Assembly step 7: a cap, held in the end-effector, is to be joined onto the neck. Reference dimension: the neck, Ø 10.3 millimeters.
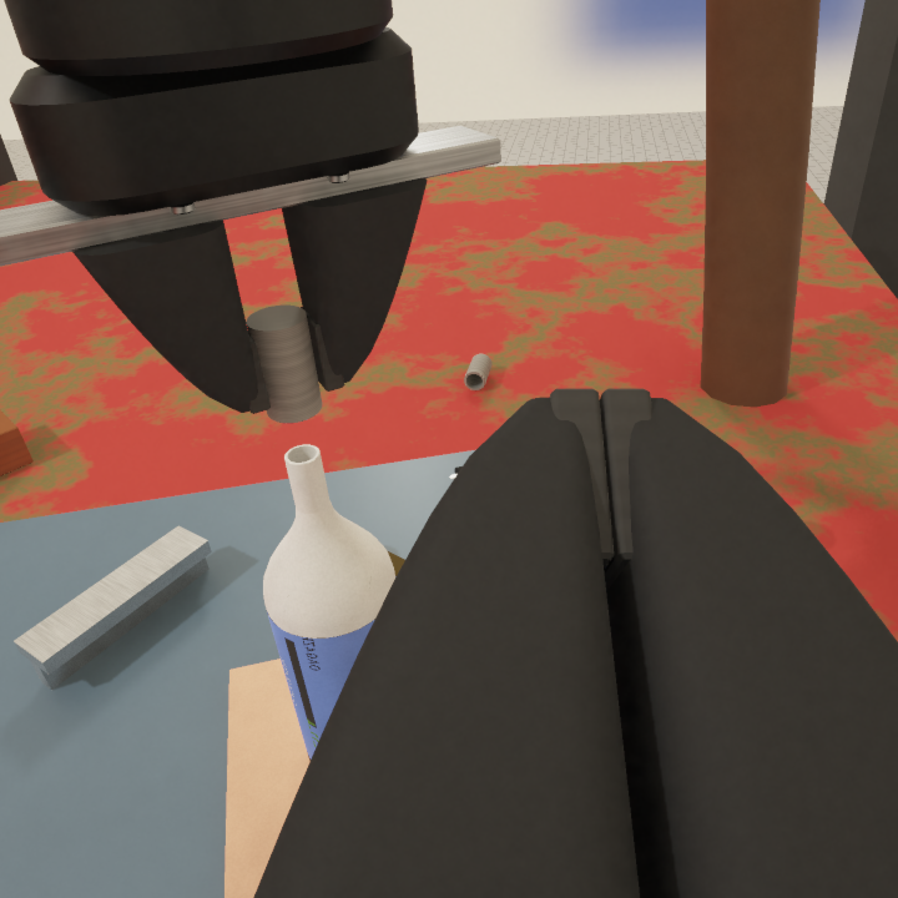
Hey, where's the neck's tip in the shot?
(302, 454)
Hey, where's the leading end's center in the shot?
(294, 408)
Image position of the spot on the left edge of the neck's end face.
(284, 457)
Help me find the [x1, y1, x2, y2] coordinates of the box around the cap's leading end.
[267, 394, 322, 423]
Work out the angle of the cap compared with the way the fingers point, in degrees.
1.1°
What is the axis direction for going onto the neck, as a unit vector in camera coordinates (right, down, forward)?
[0.07, 0.83, 0.56]
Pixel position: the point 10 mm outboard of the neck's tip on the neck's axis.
(295, 425)
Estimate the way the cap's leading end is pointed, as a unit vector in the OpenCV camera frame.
[0.06, 0.82, 0.57]
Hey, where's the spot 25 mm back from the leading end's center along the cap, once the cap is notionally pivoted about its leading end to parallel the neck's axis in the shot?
(276, 324)
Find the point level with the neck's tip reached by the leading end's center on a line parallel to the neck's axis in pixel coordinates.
(306, 463)
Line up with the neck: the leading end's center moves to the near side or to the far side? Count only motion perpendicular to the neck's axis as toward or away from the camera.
far side
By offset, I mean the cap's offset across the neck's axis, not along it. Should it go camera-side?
No.
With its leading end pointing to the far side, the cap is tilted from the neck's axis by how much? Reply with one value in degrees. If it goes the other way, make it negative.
1.0
